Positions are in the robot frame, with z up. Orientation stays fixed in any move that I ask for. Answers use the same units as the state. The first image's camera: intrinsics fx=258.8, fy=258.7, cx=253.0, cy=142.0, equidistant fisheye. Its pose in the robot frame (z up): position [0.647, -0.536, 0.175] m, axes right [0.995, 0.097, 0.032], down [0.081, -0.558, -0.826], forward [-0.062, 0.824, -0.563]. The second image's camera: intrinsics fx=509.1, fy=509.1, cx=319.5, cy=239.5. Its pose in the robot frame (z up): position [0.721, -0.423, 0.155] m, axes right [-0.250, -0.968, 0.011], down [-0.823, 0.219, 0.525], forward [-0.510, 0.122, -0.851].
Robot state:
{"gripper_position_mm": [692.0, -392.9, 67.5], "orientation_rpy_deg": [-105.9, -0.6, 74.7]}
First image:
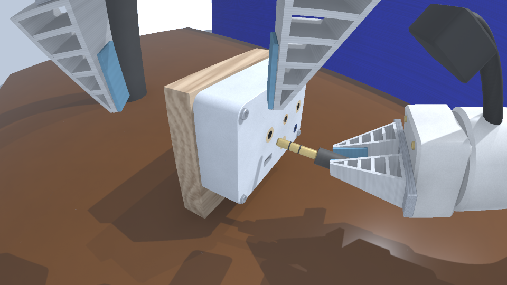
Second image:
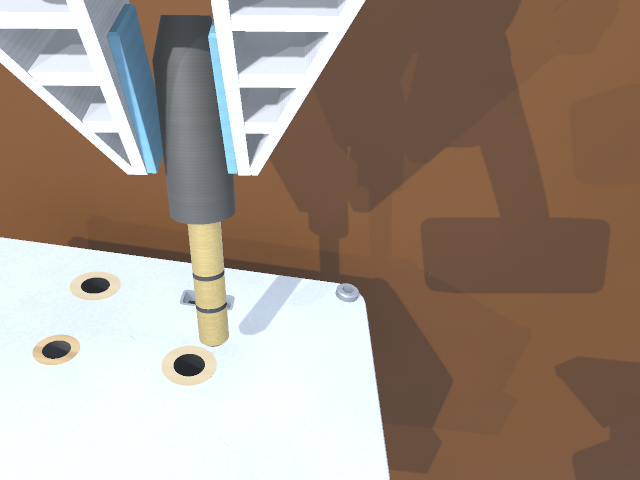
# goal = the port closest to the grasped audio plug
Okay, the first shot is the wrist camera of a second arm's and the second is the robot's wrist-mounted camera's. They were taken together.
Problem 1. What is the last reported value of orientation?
[-105.9, -0.6, 74.7]
